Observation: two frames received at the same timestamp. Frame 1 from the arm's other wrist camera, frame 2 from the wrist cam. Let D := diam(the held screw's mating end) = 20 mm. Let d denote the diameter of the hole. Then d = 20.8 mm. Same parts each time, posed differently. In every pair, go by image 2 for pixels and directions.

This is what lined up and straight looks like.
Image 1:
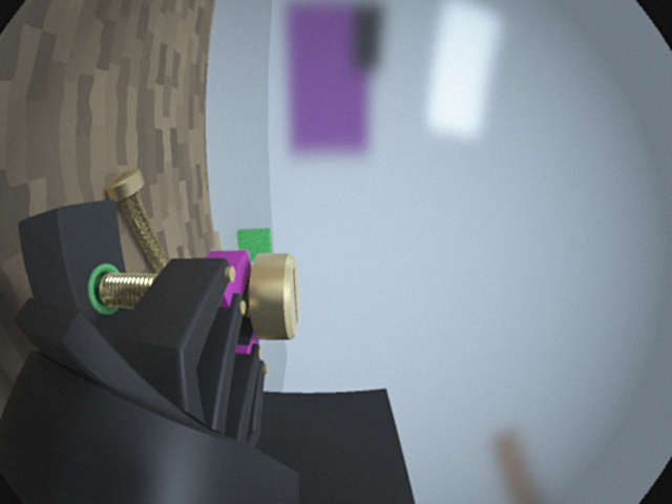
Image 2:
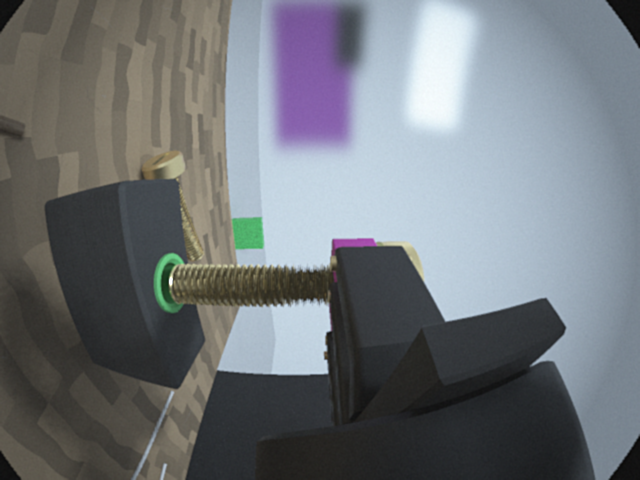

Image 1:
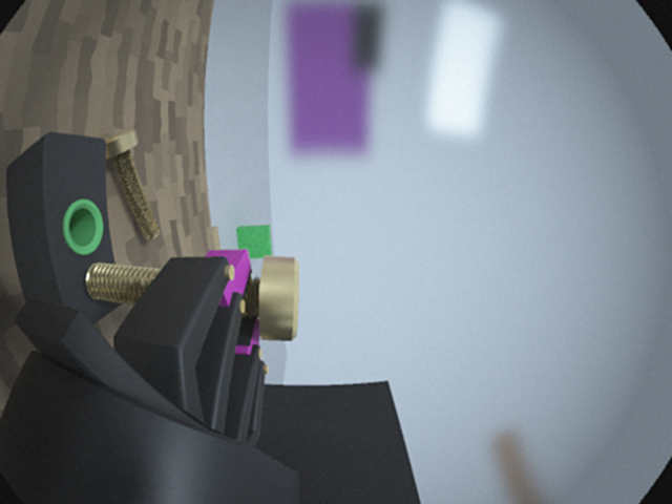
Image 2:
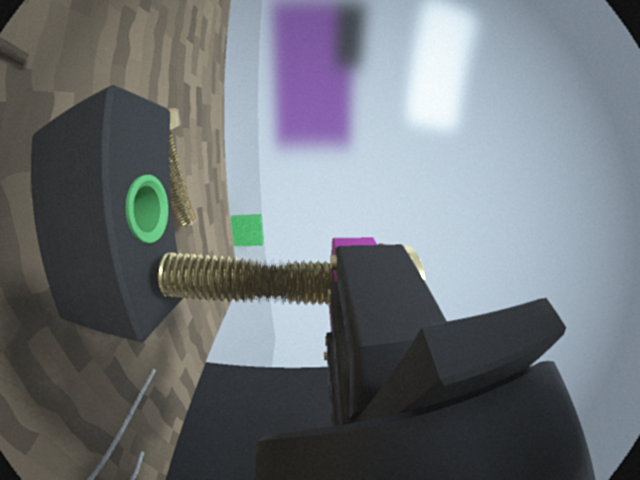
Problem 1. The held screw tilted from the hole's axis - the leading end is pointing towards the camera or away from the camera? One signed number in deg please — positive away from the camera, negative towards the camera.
-8
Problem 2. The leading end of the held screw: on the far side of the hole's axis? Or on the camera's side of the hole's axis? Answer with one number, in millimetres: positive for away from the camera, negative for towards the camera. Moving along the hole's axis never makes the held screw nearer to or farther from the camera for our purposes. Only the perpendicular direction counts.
+4
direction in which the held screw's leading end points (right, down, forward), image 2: [-0.98, -0.06, -0.18]

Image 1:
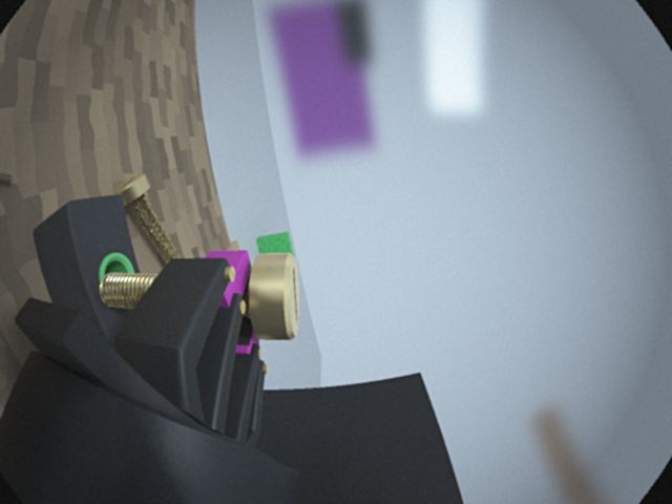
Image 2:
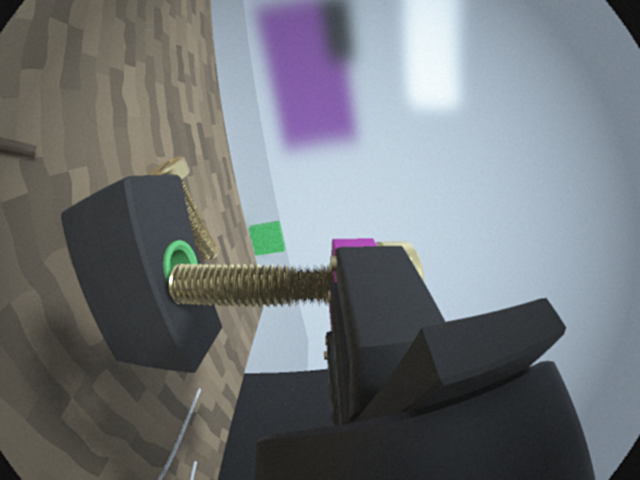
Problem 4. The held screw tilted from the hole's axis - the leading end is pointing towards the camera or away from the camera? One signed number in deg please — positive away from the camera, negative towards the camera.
-6
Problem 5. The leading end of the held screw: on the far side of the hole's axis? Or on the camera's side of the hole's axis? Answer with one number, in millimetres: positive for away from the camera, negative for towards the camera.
-9
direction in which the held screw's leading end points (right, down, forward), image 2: [-1.00, 0.02, -0.03]
